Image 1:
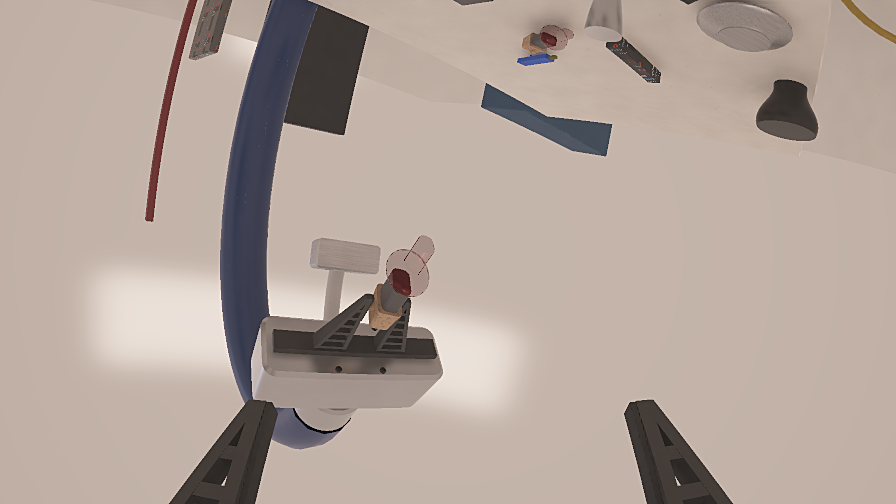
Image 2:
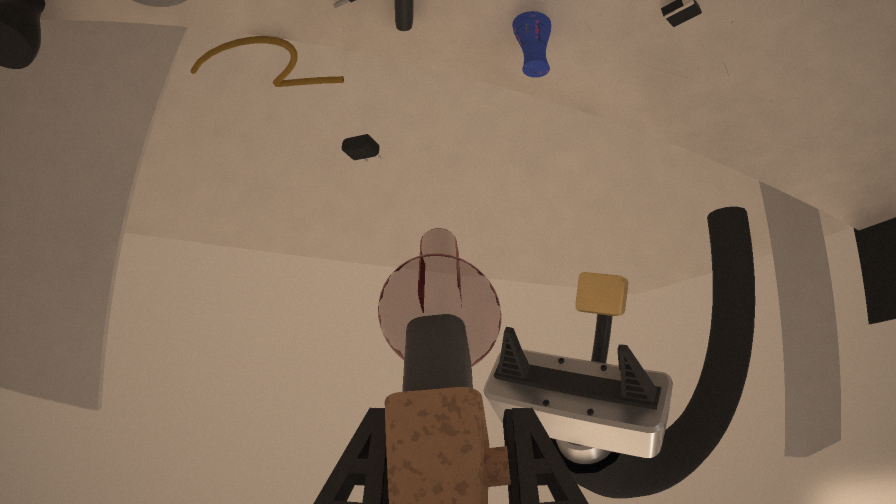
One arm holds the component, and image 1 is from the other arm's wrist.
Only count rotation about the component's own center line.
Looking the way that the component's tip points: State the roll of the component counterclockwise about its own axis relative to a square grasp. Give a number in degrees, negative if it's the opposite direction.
8

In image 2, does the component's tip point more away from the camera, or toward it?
away
